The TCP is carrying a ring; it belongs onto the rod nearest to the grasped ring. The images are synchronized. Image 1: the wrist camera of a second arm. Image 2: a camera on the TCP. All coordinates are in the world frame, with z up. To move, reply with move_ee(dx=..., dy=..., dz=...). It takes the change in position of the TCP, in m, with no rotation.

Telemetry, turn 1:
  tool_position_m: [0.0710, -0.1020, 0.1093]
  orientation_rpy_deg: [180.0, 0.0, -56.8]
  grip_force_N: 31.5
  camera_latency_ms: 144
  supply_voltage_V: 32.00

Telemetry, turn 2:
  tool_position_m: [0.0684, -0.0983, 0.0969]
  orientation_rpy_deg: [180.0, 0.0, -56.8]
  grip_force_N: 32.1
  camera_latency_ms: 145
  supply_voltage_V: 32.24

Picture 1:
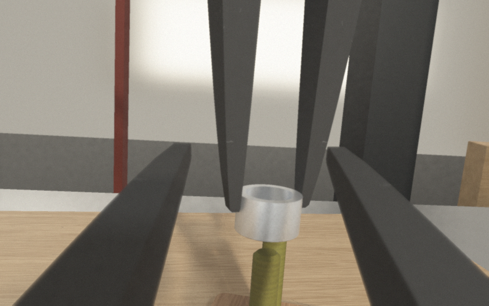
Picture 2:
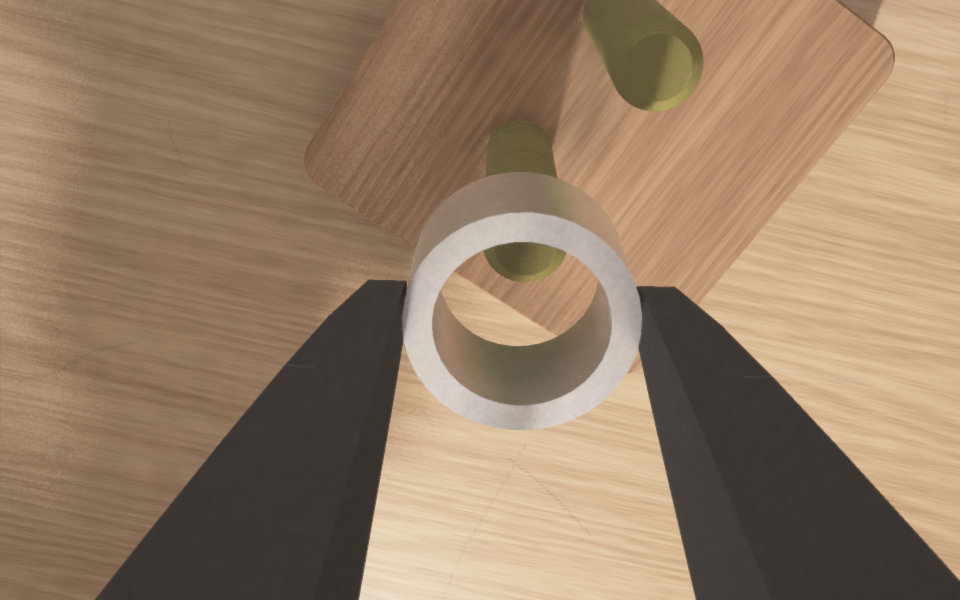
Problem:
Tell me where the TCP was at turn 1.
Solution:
[0.0710, -0.1020, 0.1093]
